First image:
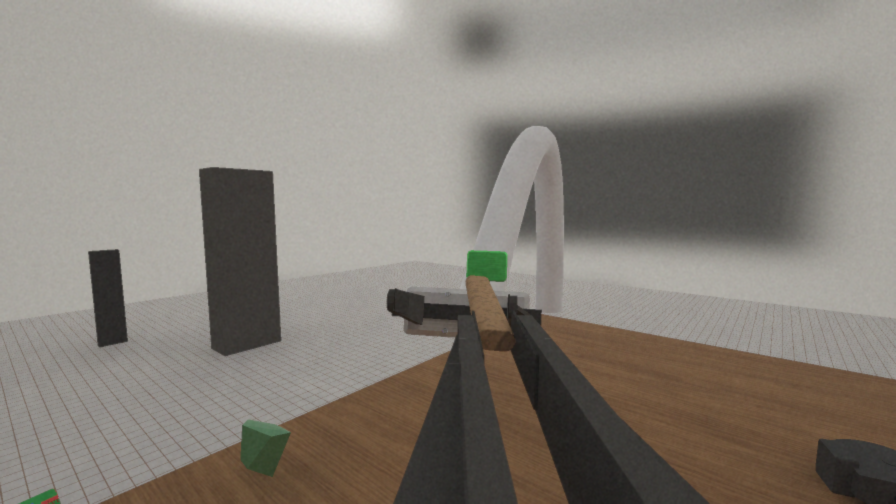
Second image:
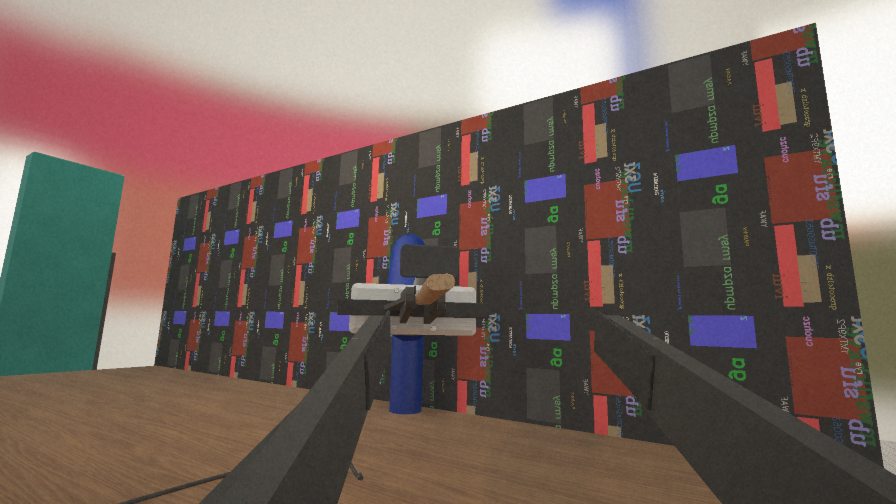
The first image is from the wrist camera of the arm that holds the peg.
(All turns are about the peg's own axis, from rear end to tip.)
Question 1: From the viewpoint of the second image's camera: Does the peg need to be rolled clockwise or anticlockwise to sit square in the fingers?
Clockwise

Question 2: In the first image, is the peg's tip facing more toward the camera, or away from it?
Away

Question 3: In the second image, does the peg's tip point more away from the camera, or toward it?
Toward
